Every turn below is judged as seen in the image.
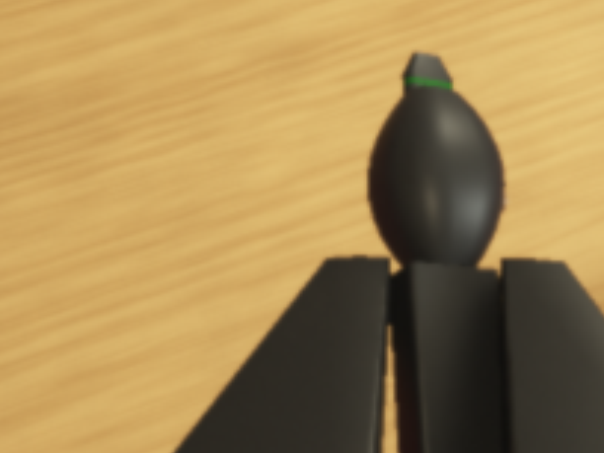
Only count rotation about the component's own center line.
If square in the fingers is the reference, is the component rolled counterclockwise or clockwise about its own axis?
Clockwise
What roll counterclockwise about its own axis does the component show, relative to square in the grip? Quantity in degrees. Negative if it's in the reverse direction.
-28
